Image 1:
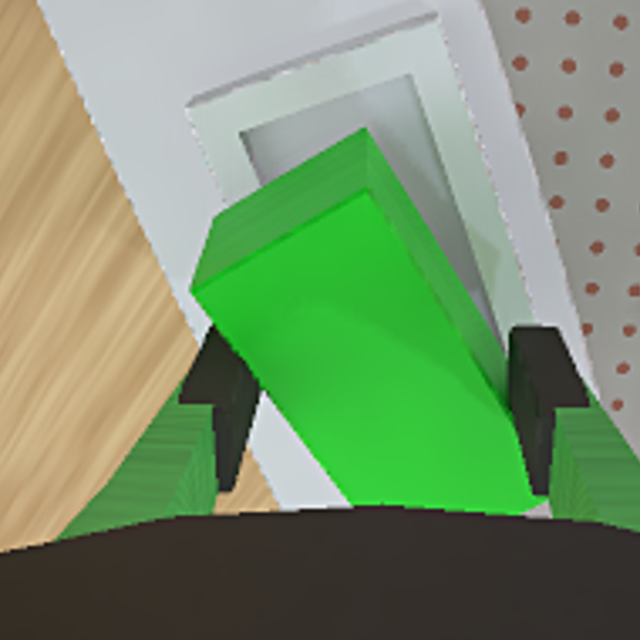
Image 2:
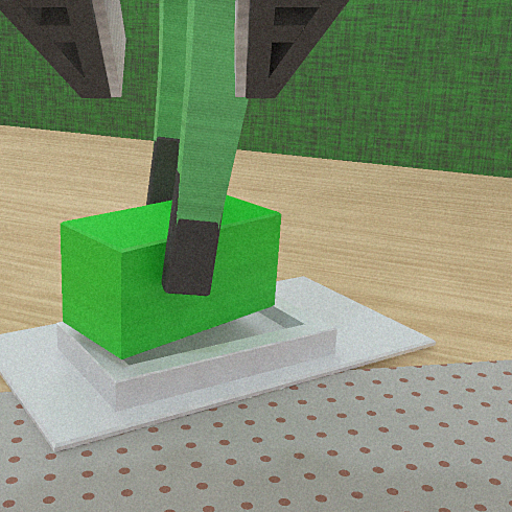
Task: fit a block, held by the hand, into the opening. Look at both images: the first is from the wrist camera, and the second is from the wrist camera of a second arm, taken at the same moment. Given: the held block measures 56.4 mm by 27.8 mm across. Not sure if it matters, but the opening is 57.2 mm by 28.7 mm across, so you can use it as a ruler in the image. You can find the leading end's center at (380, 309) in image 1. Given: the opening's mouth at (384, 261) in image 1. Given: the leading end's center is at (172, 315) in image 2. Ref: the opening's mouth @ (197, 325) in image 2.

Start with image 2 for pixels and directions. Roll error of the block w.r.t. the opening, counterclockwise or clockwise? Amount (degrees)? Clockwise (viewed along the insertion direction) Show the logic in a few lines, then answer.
Across its leading end, its midline runs from (92, 341) to (240, 293)
Matched to the opening, that would run from (83, 333) to (251, 298)
So it's rolled about 11° counterclockwise
So: counterclockwise, 11°

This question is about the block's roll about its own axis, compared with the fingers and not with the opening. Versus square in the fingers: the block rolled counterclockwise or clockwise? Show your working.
Across its leading end, its midline runs from (92, 341) to (240, 293)
Square in the fingers, that would run from (76, 319) to (264, 311)
So it's rolled about 31° counterclockwise
So: counterclockwise

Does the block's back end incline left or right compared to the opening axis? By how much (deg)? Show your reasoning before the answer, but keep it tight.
Leading end at (172, 315)
10 mm back along its center line: (173, 283)
If it were straight, that would be at (173, 282)
The difference has a component of 0.6 px right
At about 3.5 px/mm, that's 0.6 / 3.5 = 0.2 mm
Its back end leans asin(0.2 / 10) = 1° that way, so its leading end points left
So: right, 1°

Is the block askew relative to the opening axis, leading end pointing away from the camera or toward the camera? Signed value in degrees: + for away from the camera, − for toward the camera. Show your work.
If it were straight, the block would be seen about 67° from end-on
It's seen about 65° from end-on
Its back end leans 67 - 65 = 2° toward the camera, so its leading end points away from the camera
So: 2
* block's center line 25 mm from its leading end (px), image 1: (385, 384)
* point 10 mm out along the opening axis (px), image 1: (384, 286)
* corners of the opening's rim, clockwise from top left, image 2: (86, 325), (251, 293), (305, 324), (128, 365)
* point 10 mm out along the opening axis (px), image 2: (198, 293)
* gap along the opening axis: 3.3 mm
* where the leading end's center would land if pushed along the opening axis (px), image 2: (172, 325)
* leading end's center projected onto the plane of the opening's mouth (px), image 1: (381, 300)
